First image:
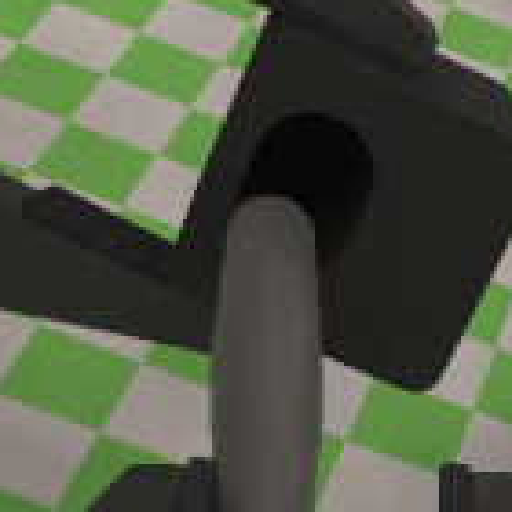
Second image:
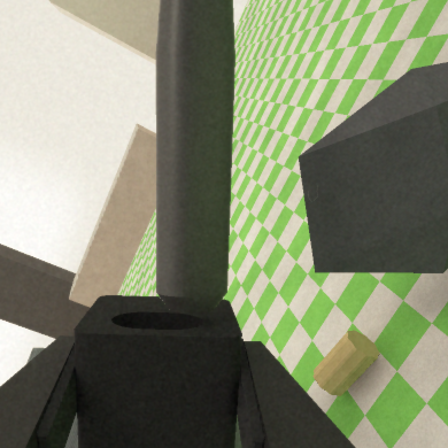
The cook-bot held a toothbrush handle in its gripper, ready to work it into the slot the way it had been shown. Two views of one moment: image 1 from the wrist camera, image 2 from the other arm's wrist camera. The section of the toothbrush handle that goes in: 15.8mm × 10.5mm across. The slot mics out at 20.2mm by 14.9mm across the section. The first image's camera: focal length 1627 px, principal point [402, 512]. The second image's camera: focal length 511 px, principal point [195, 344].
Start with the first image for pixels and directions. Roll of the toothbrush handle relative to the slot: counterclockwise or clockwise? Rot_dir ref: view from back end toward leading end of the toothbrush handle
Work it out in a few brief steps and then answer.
Across its leading end, its midline runs from [245, 252] to [297, 252]
Matched to the slot, that would run from [247, 242] to [295, 262]
So it's rolled about 24° counterclockwise
Answer: Counterclockwise

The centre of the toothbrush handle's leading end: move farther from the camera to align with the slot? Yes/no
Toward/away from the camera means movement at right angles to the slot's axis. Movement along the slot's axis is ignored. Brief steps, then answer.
The first image: leading end at [271, 252], slot at [303, 194]
The second image: leading end at [192, 310], slot at [157, 320]
Let g be the gap along the axis, d the offset away from the first image's camera, and s the offset to the right in the first image
s ≈ -2.8 mm
In the first image it looks 7.4 mm out along the axis: 0.24 g + 0.97 d + 0.03 s = 7.4
In the second image it looks 2.4 mm out along the axis: 0.97 g + 0.05 d + 0.25 s = 2.4
Solving: g = 2.8 mm, d = 7.0 mm
Answer: No

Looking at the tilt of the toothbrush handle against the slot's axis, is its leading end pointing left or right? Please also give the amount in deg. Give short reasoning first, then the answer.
Leading end at [271, 252]
50 mm back along its center line: [266, 401]
If it were straight, that would be at [244, 402]
The difference has a component of 21.2 px right
At about 10.82 px/mm, that's 21.2 / 10.82 = 2.0 mm
Its back end leans asin(2.0 / 50) = 2° that way, so its leading end points left
Answer: Left, 2°

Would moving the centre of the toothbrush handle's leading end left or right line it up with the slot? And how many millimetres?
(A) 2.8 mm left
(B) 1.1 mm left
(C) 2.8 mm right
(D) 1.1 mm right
C
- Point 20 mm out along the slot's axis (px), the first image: [297, 239]
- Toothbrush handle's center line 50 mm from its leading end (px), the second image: [196, 55]
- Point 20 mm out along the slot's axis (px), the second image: [159, 227]
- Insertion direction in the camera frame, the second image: [-0.04, 0.95, 0.30]
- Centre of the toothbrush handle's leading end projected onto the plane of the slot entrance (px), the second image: [191, 322]
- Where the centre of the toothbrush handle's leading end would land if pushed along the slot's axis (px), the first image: [272, 246]
